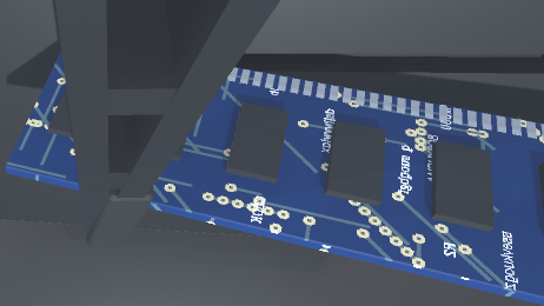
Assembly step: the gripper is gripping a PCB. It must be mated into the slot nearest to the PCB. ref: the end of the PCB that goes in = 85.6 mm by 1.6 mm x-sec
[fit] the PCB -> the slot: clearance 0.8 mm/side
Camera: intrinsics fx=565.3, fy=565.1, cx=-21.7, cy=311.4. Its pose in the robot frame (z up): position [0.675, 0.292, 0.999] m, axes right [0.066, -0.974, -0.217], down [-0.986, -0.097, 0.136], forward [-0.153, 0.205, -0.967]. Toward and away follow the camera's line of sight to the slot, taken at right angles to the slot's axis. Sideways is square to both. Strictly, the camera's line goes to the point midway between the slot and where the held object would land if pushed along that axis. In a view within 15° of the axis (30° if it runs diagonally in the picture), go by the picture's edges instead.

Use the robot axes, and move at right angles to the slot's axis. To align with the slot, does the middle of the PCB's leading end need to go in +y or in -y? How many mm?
0 mm
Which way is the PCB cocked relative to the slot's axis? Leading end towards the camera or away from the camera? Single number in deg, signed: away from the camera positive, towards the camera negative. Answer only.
-3
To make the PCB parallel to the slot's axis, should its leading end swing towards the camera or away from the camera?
Away
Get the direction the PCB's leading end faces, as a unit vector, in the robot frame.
[0.76, -0.18, -0.62]
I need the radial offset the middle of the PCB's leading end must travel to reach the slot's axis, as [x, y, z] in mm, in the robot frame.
[-0.2, 0.4, -0.2]
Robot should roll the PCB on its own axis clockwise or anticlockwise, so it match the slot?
anticlockwise
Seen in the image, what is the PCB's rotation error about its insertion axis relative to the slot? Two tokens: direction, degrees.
clockwise 5
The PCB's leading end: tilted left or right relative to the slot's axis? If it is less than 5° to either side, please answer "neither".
Right
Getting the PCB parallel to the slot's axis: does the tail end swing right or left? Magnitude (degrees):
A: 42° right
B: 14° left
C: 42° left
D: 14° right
D
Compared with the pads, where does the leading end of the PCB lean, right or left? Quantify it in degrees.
Right, 22°
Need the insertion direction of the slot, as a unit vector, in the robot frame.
[0.65, 0.00, -0.76]
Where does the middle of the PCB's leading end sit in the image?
[314, 85]
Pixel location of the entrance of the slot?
[303, 62]
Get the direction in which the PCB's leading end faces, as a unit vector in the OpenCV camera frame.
[0.36, -0.82, 0.45]
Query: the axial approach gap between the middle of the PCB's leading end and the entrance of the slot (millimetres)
9 mm
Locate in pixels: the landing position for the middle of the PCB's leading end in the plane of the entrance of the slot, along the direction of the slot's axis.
[306, 60]
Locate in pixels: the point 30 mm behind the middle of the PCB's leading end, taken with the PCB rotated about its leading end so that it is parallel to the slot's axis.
[352, 195]
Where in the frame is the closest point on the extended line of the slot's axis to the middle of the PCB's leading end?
[311, 87]
